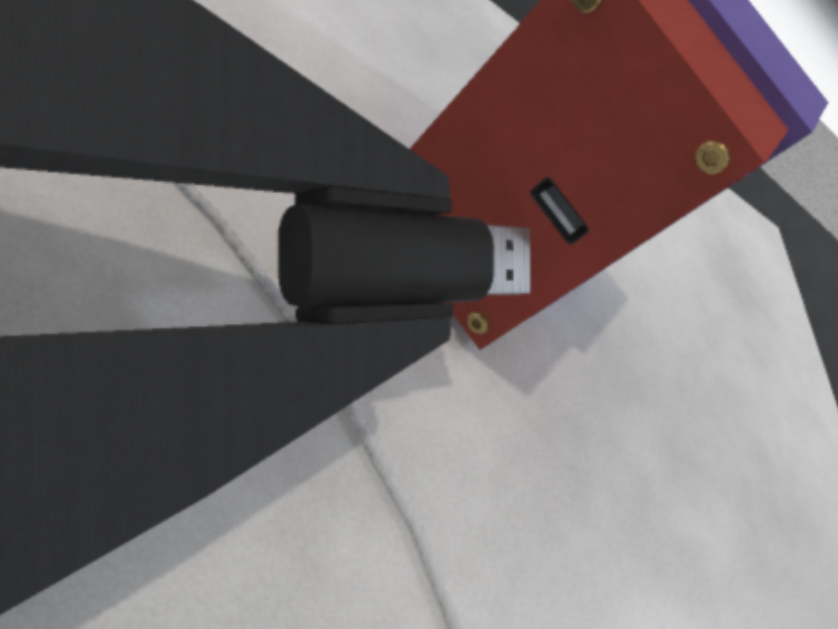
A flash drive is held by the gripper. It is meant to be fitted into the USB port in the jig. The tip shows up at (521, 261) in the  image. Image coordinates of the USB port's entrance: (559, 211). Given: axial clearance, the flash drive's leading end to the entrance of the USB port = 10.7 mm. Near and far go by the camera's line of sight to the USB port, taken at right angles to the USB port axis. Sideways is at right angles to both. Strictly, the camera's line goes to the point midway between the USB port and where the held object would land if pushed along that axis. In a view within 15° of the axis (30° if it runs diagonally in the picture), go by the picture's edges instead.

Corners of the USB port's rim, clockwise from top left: (530, 192), (548, 177), (588, 230), (569, 243)
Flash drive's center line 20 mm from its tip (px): (439, 259)
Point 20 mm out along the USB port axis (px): (509, 245)
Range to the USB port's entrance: 12.3 cm
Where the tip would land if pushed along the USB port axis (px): (546, 242)
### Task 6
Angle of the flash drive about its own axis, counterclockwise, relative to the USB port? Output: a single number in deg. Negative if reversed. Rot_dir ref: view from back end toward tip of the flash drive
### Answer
-28
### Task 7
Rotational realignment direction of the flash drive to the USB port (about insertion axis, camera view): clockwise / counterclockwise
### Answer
counterclockwise
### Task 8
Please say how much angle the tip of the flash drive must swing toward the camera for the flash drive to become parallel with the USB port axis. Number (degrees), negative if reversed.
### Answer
-1
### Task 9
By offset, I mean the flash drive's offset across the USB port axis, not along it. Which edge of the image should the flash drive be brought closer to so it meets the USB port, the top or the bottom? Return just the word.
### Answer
top
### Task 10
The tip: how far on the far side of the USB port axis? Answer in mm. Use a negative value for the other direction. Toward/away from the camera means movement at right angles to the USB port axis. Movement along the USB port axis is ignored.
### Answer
6.4
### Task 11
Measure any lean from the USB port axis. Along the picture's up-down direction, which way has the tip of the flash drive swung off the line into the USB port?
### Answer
Downward
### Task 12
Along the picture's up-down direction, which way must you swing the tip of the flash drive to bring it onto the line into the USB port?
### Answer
Upward
